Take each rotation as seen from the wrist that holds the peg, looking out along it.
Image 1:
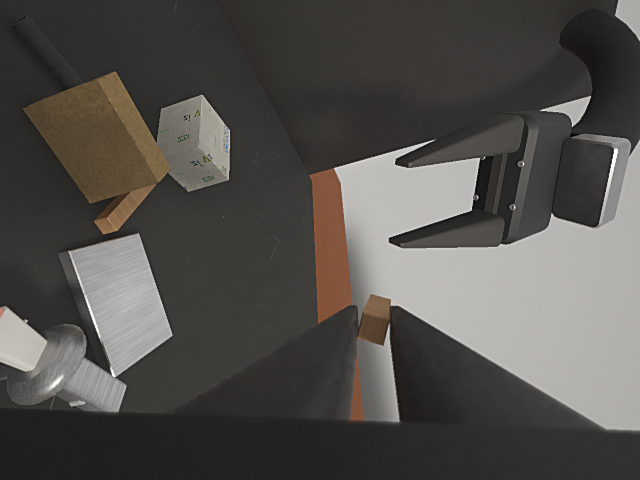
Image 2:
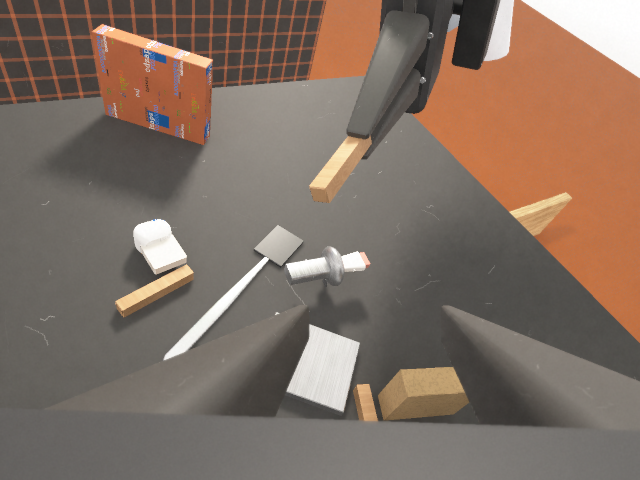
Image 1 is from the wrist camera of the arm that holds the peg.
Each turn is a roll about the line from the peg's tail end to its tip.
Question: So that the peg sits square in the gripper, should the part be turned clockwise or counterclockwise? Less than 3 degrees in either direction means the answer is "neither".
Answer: counterclockwise
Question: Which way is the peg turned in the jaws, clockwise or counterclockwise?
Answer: clockwise
